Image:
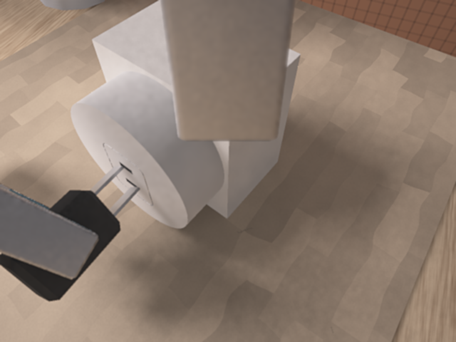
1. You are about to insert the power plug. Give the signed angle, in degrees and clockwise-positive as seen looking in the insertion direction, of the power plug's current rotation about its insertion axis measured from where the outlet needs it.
-35.1°
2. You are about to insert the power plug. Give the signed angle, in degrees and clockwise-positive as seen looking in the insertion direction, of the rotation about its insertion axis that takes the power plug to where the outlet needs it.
+35.1°
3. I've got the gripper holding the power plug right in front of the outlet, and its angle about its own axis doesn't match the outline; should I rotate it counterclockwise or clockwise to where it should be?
Rotate it 35.1° clockwise.
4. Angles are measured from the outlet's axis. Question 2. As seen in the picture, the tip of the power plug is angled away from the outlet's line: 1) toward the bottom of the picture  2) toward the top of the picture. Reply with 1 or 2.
2
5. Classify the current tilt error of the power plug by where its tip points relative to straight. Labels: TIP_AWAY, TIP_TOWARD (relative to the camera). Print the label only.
TIP_AWAY
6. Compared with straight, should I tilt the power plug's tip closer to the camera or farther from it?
Closer to the camera.
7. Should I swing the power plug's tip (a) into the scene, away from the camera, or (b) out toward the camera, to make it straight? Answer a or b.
b
